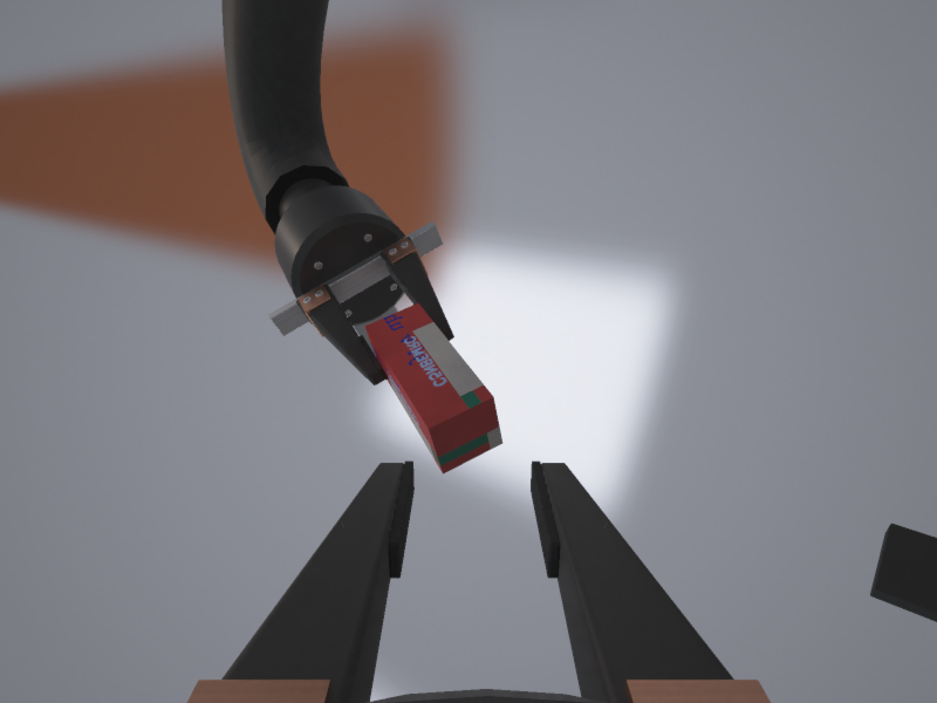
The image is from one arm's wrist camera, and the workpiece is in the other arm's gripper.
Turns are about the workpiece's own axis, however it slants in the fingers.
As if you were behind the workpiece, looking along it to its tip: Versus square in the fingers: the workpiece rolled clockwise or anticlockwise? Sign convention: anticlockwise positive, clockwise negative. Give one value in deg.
9
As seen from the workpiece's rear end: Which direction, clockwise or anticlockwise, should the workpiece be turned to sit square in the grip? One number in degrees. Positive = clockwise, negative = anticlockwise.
9
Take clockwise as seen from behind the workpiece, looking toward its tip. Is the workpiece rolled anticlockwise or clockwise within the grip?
anticlockwise
